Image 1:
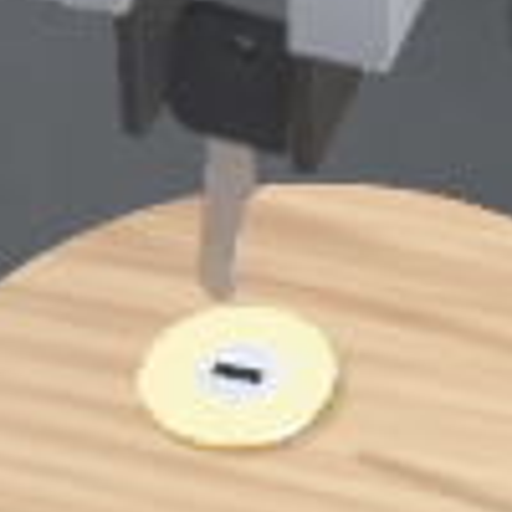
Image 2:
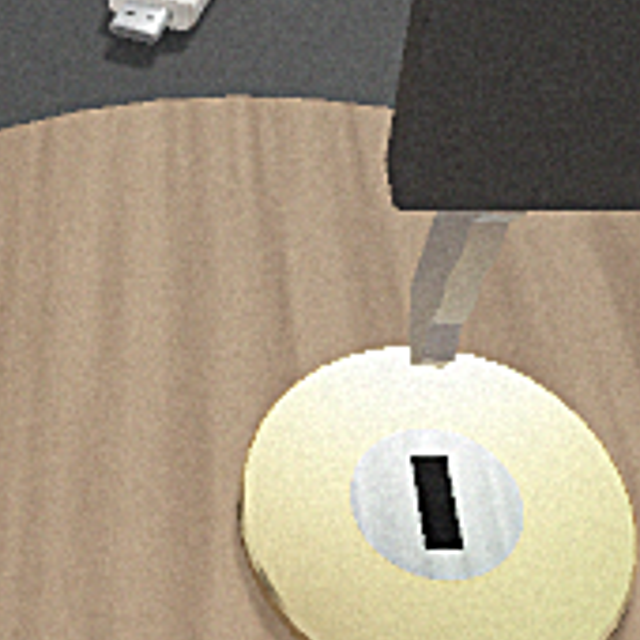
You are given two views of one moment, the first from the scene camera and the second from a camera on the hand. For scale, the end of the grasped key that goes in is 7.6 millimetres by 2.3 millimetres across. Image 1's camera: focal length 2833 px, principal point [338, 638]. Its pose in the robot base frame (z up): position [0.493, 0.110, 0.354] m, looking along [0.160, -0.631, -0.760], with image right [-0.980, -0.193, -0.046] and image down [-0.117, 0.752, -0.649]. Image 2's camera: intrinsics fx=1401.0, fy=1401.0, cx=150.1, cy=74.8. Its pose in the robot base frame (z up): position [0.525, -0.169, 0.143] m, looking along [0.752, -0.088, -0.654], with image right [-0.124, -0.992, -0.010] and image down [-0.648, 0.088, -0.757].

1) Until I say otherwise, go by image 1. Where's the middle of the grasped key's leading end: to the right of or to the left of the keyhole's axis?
left
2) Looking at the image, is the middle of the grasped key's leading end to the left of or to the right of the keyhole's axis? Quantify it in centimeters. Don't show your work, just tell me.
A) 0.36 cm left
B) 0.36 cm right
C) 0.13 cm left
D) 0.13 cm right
C
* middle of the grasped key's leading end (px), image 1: [221, 297]
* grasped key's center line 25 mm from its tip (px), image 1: [233, 168]
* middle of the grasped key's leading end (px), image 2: [425, 353]
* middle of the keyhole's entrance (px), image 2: [436, 501]
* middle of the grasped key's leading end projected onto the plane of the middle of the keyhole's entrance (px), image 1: [230, 385]
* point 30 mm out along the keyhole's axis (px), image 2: [493, 244]
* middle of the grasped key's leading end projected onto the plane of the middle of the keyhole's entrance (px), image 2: [397, 500]
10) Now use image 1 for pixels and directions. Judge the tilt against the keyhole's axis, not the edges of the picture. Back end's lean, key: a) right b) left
a
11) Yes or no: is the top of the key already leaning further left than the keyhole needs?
no
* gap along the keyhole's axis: 1.86 cm
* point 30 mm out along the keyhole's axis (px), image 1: [222, 227]
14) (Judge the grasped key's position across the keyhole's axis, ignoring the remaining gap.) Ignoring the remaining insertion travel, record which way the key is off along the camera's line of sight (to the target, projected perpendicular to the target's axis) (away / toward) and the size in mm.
Toward, 2.7 mm
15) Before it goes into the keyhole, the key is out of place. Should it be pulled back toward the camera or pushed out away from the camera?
Pushed out
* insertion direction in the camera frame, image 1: [0.05, 0.65, 0.76]
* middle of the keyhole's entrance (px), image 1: [237, 373]
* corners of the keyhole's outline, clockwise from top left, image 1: [215, 361], [266, 371], [259, 384], [209, 374]
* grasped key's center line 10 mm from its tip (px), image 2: [455, 275]
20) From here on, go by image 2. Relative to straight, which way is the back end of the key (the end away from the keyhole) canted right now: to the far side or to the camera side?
Camera side
